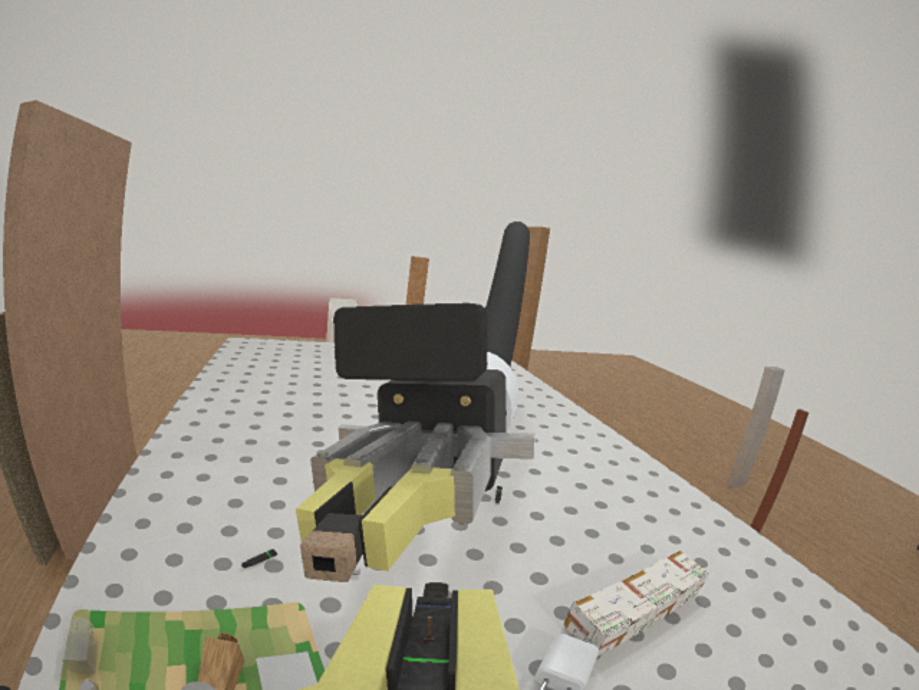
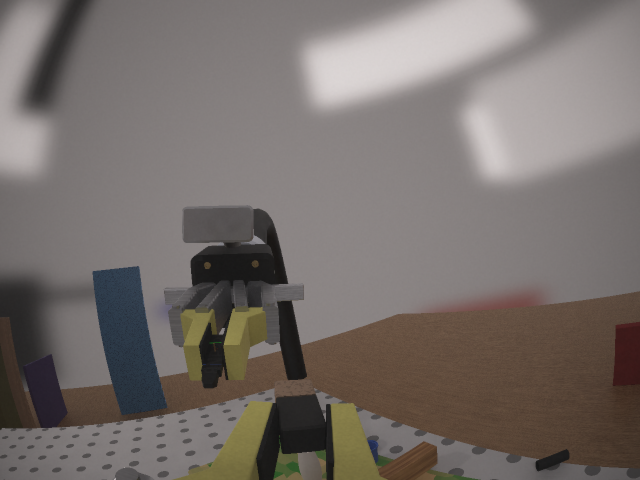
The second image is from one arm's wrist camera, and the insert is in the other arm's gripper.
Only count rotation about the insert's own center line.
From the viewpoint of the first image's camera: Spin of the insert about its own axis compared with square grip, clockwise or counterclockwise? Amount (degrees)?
0 degrees
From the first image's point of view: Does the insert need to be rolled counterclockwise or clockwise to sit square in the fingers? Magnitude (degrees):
0 degrees
